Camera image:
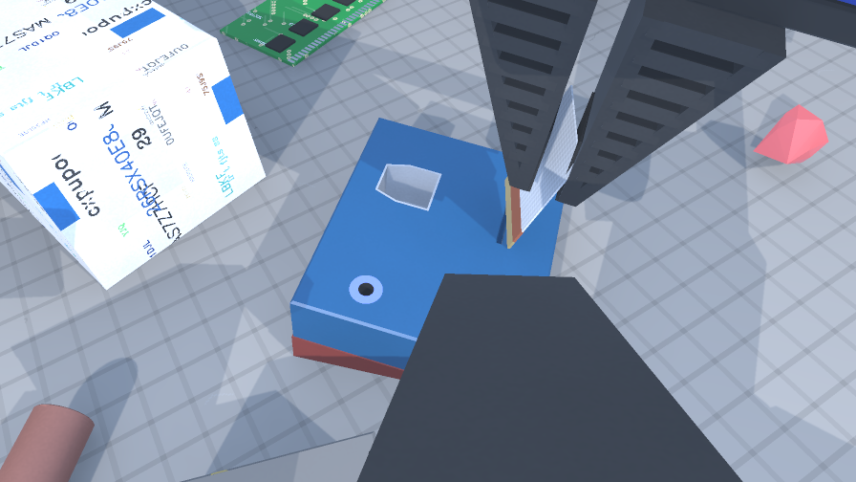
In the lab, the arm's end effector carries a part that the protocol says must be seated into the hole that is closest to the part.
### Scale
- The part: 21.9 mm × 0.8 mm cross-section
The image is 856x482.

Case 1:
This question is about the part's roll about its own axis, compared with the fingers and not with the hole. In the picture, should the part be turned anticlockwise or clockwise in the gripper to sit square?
clockwise
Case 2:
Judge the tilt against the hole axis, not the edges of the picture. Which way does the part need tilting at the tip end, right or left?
Right
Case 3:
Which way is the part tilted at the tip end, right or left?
Left
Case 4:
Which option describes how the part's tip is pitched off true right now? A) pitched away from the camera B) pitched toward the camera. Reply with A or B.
A
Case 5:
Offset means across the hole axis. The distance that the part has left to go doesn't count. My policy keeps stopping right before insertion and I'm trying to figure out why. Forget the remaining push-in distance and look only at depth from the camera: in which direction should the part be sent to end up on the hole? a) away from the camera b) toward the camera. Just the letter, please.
a
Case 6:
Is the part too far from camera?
No
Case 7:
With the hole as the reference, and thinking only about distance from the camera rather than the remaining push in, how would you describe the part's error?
Closer to the camera than the target
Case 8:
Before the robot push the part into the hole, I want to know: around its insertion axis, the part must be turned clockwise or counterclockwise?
Clockwise
